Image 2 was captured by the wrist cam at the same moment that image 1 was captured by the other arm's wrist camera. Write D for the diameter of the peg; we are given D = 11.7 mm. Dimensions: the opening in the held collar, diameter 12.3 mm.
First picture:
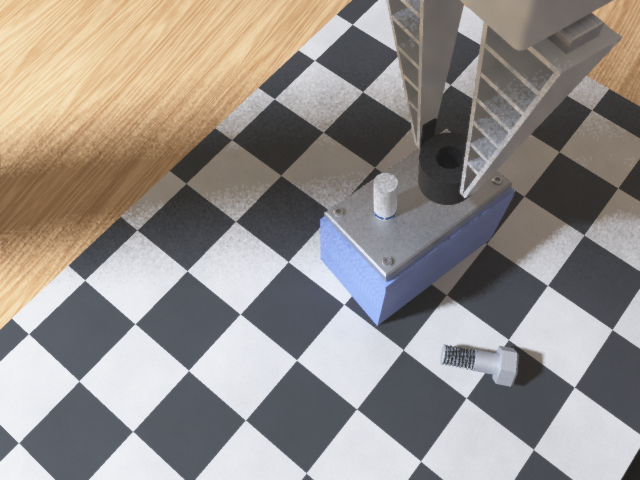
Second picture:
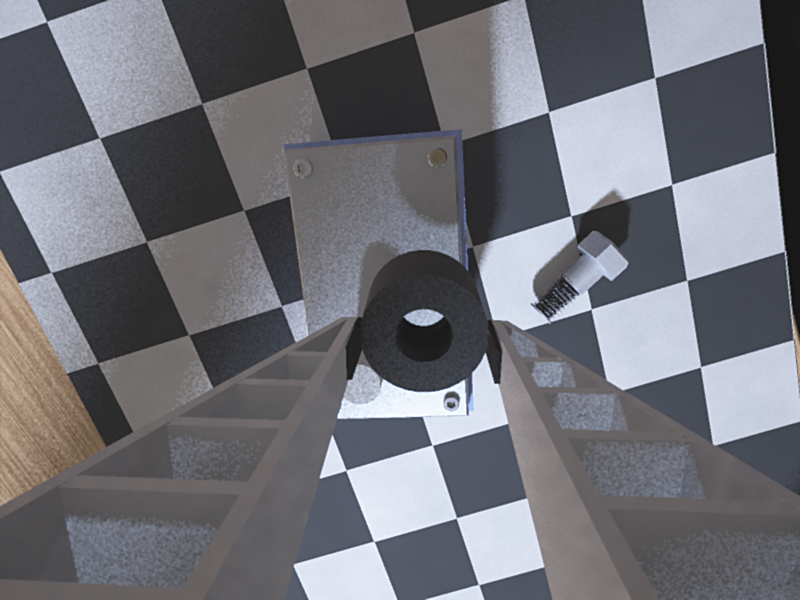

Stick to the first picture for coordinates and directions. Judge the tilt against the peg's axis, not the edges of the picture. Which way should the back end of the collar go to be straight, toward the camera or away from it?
Away from the camera, by 5°.
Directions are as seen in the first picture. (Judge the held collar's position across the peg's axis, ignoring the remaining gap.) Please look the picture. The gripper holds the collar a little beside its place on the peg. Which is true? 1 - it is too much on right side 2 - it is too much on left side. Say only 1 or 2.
1
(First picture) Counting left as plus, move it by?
29 mm
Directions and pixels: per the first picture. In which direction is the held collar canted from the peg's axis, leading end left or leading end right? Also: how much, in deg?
1° right
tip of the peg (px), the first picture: (385, 182)
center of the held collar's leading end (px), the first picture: (446, 180)
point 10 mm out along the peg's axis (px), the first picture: (385, 170)
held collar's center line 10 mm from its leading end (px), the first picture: (448, 169)
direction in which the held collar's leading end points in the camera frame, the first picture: [0.11, 0.44, 0.89]
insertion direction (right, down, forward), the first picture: [0.08, 0.51, 0.85]
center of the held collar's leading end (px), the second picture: (423, 302)
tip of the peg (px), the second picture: (358, 384)
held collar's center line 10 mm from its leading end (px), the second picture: (423, 318)
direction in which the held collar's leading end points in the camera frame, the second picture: [0.04, -0.35, 0.94]
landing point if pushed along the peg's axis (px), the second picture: (423, 301)
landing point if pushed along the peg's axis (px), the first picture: (446, 182)
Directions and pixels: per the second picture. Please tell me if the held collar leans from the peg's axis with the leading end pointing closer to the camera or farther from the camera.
closer
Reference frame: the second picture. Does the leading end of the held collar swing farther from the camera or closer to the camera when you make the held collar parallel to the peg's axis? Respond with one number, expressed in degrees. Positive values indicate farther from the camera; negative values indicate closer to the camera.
3
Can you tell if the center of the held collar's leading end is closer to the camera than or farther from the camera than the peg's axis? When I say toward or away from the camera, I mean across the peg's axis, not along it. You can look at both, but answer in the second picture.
closer
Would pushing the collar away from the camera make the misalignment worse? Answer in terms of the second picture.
No
